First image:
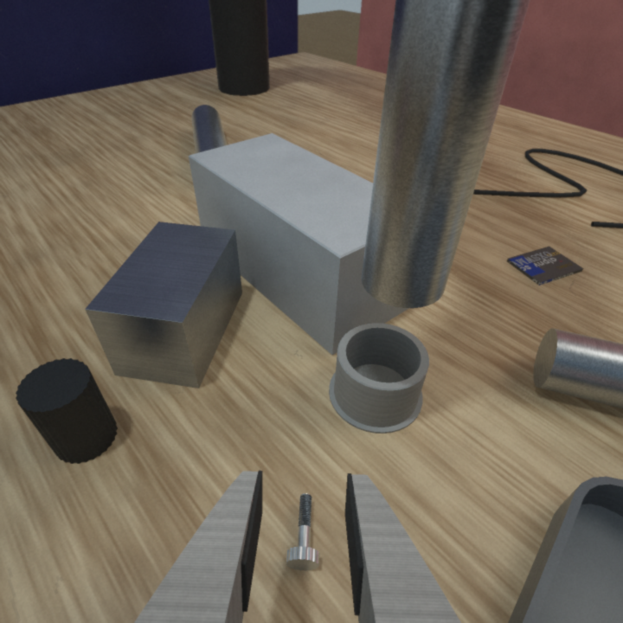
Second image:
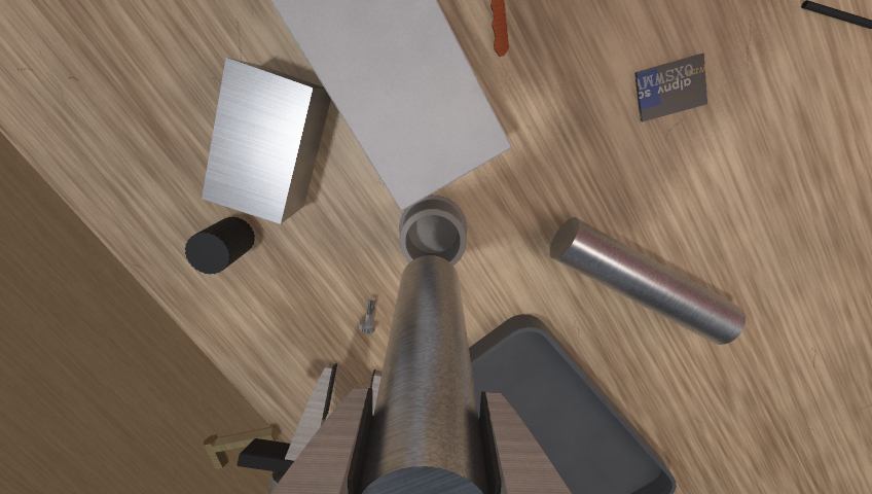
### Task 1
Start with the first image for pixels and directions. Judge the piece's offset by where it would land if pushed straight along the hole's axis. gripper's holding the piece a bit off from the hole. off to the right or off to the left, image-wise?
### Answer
to the right
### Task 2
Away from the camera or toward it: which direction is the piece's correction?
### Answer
Away from the camera.
